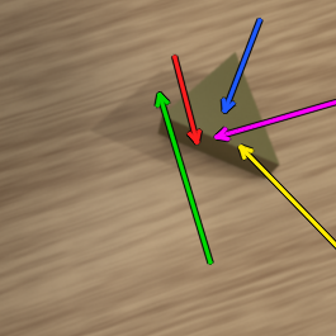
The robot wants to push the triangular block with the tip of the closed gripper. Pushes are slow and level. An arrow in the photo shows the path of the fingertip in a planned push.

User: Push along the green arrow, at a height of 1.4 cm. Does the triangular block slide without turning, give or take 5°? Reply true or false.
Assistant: false

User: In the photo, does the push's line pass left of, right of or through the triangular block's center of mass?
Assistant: Left of it

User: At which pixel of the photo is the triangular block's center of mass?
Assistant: [220, 119]

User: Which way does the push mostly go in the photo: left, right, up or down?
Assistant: up

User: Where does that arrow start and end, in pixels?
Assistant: From [210, 262] to [159, 94]
